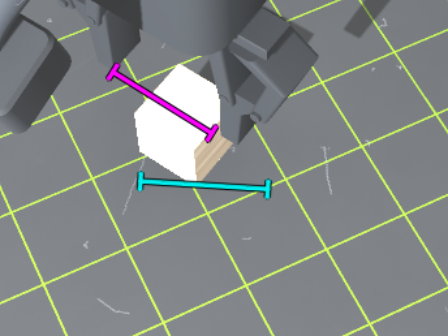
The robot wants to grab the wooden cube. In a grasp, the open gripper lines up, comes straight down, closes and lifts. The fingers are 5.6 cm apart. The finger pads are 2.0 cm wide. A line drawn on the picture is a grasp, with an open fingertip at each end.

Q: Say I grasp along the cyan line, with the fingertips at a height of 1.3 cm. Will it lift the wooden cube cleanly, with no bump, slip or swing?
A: No
